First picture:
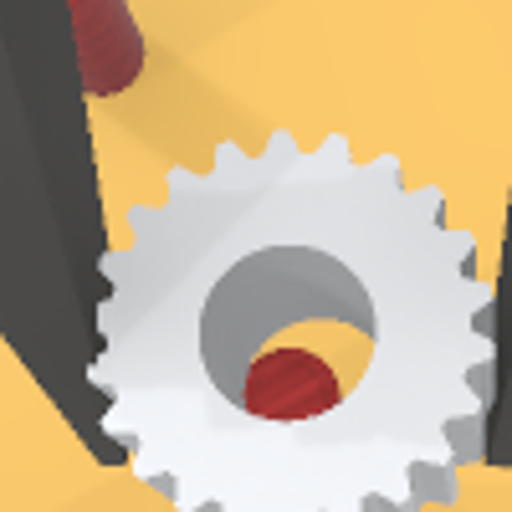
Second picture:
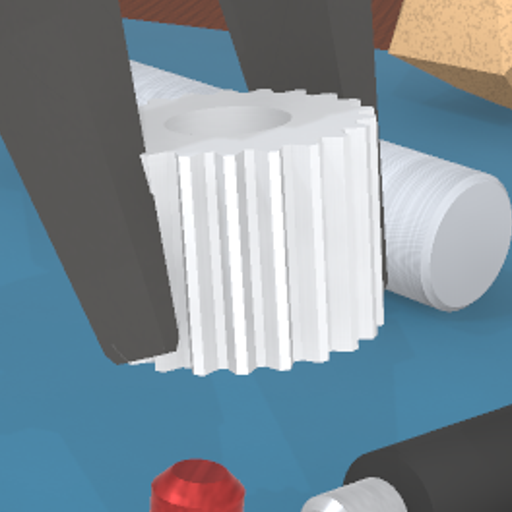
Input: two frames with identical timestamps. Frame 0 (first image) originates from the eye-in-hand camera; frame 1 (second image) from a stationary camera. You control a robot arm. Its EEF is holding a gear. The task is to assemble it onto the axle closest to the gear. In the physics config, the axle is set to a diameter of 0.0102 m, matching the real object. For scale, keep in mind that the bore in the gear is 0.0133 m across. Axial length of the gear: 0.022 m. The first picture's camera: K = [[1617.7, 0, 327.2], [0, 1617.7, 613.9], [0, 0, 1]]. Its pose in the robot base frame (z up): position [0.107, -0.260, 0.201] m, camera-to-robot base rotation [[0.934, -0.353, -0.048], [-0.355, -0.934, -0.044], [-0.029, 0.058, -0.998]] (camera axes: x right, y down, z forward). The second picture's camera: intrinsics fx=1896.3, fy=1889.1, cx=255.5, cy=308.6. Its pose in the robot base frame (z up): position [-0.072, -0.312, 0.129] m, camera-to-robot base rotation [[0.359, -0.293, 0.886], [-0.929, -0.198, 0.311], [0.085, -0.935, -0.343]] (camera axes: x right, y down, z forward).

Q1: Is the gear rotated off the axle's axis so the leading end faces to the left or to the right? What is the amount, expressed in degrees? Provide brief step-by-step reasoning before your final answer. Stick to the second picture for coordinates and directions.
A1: Leading end at (240, 325)
20 mm back along its center line: (229, 143)
If it were straight, that would be at (256, 145)
The difference has a component of 27.2 px to the left
At about 9.68 px/mm, that's 27.2 / 9.68 = 2.8 mm
Its back end leans asin(2.8 / 20) = 8° that way, so its leading end points to the right
Final answer: Right, 8°
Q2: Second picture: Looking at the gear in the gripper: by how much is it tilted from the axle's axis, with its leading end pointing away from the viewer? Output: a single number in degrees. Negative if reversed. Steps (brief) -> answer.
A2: If it were straight, the gear would be seen about 69° from end-on
It's seen about 71° from end-on
Its back end leans 71 - 69 = 2° away from the viewer, so its leading end points toward the viewer
Final answer: -2
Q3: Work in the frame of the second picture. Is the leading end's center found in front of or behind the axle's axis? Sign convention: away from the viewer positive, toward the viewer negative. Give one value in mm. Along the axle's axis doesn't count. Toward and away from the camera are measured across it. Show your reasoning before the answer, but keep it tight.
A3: Leading end at (240, 325), axle at (199, 471)
Gap along the axis ≈ 16.6 mm
Pushed straight on, it lands at (228, 465)
Its miss has a component of 8.2 px away from the viewer
Scale that way ≈ 3.86 px/mm
Offset = 8.2 / 3.86 = 2.1 mm
Final answer: +2.1
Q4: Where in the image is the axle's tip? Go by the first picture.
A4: (288, 397)
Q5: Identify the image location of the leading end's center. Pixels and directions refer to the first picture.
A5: (319, 393)
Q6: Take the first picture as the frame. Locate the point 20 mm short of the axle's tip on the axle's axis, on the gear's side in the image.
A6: (275, 380)
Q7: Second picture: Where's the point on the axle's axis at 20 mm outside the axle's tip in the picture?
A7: (213, 299)
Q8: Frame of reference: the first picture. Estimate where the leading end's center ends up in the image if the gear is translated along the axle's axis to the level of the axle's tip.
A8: (324, 406)
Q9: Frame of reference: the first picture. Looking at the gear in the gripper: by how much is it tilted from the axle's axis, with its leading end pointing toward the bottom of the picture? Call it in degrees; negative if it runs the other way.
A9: +7
